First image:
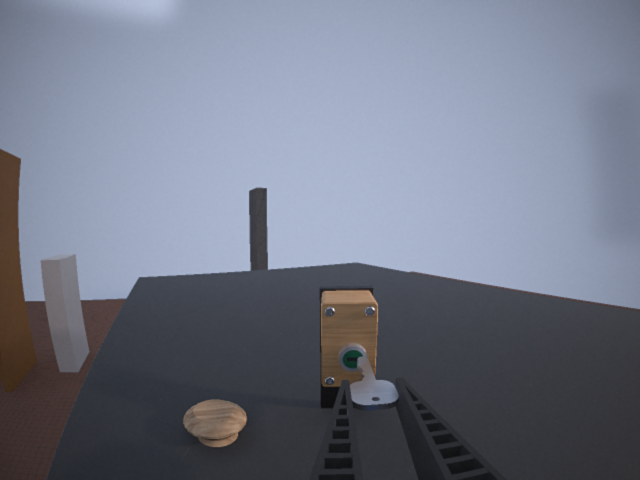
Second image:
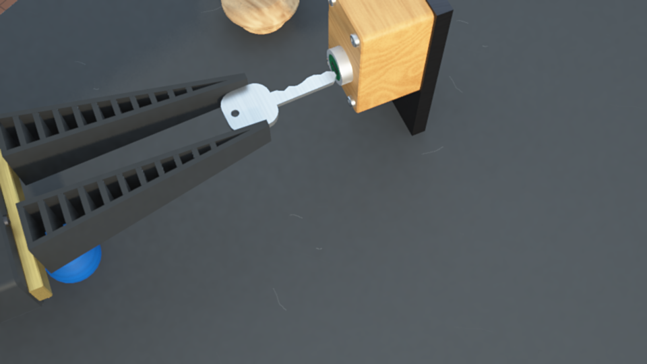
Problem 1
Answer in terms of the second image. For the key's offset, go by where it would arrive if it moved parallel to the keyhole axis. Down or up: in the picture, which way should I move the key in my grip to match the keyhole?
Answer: up
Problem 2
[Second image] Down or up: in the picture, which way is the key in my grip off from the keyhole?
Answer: down
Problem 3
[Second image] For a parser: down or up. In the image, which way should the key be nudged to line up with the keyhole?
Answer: up
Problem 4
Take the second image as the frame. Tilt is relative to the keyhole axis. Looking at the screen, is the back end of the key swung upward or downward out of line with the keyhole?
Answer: downward
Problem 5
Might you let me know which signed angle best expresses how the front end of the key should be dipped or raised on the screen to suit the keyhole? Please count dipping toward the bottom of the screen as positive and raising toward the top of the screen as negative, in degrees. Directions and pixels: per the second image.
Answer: +2°
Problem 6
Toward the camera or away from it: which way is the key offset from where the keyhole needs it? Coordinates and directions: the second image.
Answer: Toward
